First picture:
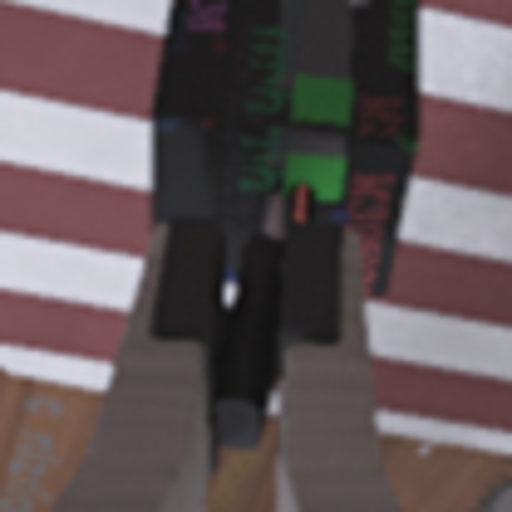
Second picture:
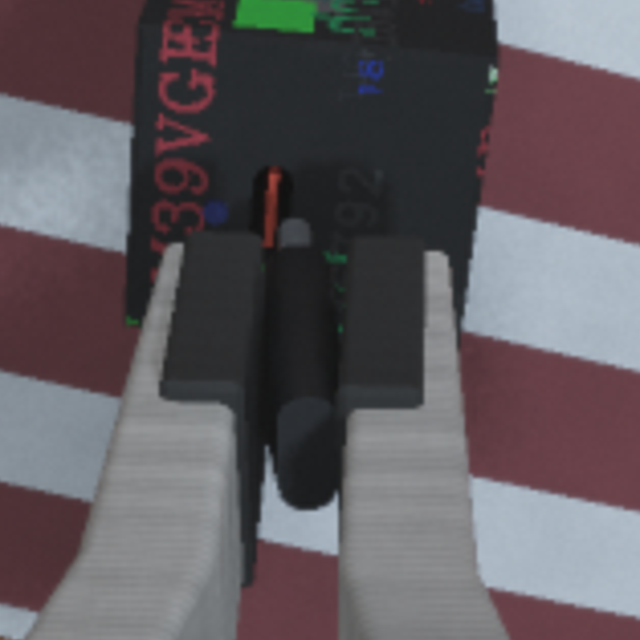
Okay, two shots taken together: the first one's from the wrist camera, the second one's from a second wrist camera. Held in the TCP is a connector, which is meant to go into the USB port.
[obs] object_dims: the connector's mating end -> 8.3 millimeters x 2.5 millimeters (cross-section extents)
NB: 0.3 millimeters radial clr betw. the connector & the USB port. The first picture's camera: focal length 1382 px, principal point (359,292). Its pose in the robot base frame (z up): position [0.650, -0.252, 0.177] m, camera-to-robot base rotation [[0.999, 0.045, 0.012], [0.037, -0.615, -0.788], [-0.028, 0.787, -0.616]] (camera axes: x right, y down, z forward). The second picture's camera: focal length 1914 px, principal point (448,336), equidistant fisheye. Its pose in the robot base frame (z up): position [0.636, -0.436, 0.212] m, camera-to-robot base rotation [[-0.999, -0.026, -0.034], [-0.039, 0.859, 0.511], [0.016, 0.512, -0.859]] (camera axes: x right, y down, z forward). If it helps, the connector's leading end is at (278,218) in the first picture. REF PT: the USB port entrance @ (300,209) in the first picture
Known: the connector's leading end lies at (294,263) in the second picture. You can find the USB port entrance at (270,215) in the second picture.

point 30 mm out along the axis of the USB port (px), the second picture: (241,421)
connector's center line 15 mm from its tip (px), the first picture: (256,328)
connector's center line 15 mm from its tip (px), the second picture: (301,362)
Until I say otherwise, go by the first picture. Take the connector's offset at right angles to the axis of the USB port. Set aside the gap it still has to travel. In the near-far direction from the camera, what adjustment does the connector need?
Move it farther from the camera.
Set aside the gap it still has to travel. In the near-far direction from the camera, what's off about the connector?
It's too near the camera.
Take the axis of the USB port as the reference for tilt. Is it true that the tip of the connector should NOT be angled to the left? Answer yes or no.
no
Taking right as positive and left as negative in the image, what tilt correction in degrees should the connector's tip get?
-5°
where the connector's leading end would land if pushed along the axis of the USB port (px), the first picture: (280,194)
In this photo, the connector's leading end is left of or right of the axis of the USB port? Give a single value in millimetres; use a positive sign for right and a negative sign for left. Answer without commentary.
-2
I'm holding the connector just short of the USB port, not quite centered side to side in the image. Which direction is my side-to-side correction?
Rightward.
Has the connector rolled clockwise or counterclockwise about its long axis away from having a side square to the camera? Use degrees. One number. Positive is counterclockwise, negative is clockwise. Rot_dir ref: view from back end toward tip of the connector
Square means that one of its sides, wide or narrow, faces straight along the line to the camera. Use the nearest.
8
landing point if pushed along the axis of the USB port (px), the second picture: (297,242)
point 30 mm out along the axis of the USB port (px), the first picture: (283,440)
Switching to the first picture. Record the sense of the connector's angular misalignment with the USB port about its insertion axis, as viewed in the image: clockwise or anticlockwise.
anticlockwise
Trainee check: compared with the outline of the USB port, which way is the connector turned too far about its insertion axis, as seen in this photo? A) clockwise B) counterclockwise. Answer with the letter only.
B
